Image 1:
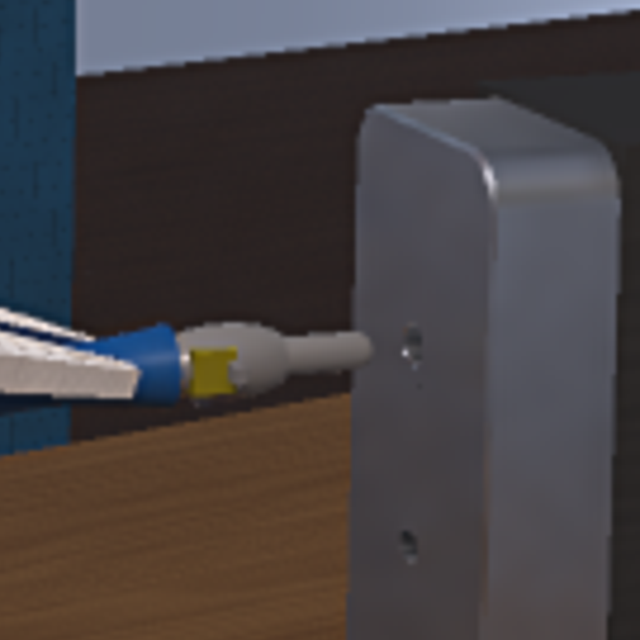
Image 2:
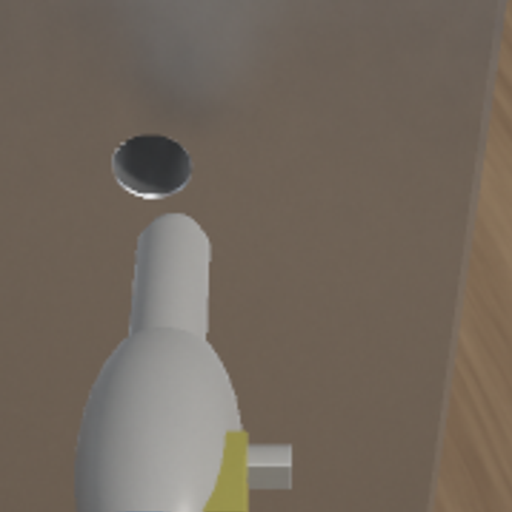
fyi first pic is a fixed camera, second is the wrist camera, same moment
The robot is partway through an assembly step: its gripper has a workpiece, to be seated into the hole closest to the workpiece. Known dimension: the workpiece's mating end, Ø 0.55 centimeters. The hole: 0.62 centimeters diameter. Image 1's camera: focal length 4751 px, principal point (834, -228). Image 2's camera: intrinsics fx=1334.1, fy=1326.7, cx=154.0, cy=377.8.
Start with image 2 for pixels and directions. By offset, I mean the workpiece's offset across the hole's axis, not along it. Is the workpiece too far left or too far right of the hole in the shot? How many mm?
Right, 2.2 mm
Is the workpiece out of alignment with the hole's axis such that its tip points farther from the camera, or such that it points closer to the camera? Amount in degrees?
0 degrees
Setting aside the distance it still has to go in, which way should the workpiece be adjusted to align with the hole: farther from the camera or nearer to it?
Farther
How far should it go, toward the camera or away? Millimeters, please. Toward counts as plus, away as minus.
-0.7 mm
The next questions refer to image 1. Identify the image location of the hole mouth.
(413, 344)
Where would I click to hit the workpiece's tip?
(366, 349)
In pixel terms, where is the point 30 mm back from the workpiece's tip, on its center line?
(169, 366)
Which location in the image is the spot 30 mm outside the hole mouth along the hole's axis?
(218, 361)
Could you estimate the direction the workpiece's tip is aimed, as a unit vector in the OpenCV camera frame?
[0.88, -0.02, 0.48]
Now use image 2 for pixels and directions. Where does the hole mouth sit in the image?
(151, 167)
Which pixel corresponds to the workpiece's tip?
(174, 232)
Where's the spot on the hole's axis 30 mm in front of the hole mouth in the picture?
(125, 461)
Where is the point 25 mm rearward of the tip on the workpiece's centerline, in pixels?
(156, 497)
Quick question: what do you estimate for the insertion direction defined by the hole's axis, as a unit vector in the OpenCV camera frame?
[0.06, -0.75, 0.66]
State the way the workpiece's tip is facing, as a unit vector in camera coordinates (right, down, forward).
[0.05, -0.75, 0.66]
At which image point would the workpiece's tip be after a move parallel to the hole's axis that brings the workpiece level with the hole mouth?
(179, 162)
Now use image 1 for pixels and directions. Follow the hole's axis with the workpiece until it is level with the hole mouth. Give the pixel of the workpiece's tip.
(419, 344)
